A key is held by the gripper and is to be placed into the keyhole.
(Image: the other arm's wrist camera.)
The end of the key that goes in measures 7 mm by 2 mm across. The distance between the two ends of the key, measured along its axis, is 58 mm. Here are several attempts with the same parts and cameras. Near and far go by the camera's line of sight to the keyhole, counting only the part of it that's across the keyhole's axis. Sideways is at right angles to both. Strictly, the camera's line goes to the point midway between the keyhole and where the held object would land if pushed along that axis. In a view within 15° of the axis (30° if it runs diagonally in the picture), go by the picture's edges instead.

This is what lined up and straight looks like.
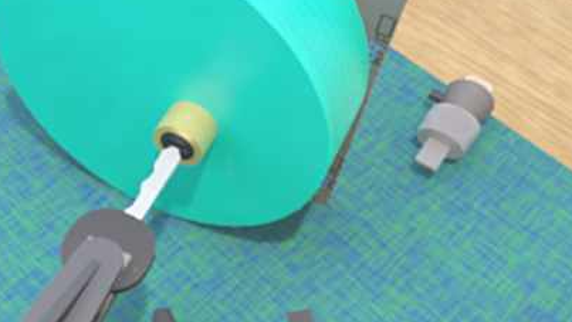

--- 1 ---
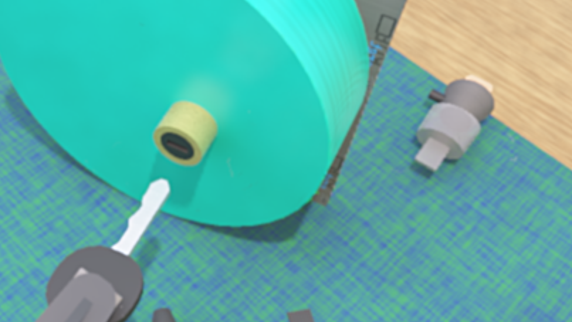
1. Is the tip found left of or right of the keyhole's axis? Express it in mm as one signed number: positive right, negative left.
3
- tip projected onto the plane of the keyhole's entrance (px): [185, 150]

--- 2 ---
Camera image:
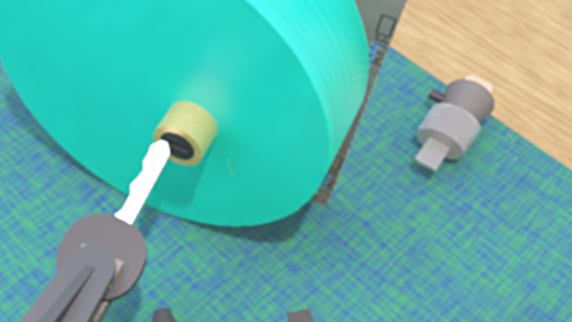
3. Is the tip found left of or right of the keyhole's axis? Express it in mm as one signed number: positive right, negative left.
-4
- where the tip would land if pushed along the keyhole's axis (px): [166, 139]

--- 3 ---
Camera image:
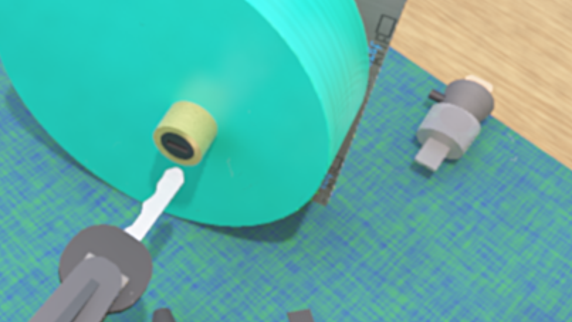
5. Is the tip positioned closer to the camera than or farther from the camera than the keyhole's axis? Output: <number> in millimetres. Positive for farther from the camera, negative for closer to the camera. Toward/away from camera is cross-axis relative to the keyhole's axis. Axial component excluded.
4
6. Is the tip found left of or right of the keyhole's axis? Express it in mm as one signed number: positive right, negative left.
5
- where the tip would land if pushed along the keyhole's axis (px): [186, 159]

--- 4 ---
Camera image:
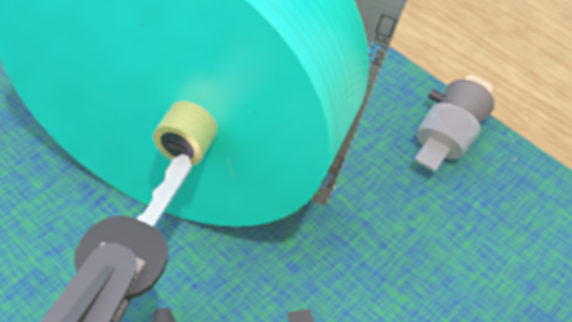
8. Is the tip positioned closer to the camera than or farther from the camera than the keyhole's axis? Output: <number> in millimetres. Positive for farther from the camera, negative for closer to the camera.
2
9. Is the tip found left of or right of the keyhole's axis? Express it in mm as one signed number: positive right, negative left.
5
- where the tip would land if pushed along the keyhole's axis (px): [186, 156]

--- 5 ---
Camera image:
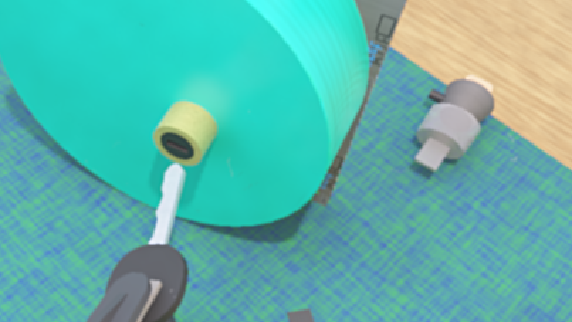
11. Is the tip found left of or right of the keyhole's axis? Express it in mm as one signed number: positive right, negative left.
3
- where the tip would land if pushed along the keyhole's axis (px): [186, 150]

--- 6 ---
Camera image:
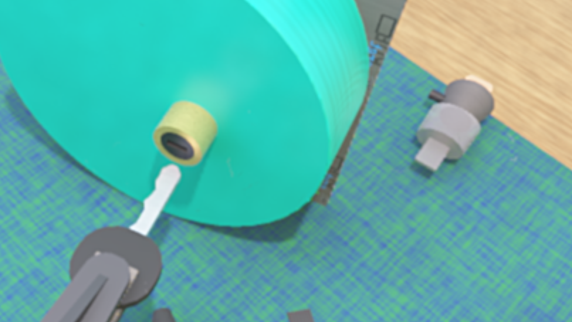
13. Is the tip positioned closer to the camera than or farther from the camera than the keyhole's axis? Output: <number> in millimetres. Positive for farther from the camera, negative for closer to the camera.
8
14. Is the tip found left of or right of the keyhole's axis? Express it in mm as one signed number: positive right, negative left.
3
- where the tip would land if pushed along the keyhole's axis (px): [178, 161]

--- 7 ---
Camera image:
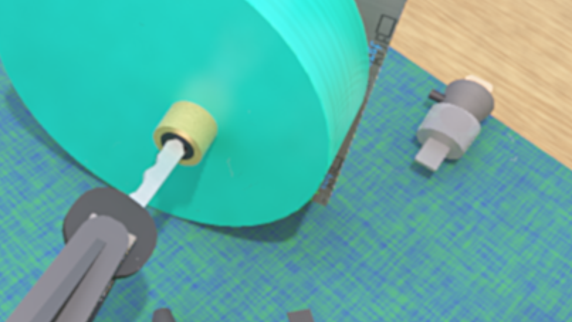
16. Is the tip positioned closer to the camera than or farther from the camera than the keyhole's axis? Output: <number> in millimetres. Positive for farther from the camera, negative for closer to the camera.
-3
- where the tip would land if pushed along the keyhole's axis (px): [179, 141]
